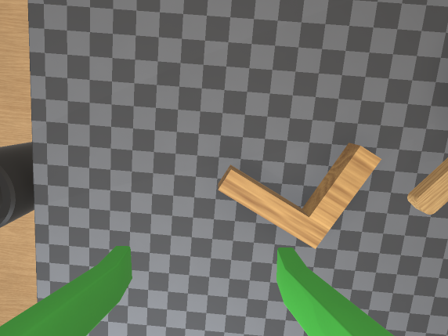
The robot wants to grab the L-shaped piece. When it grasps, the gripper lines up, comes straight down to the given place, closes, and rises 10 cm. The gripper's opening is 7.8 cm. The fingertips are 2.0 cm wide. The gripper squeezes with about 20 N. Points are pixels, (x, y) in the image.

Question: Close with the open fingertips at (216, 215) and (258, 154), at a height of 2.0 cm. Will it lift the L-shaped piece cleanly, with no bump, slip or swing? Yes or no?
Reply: Yes
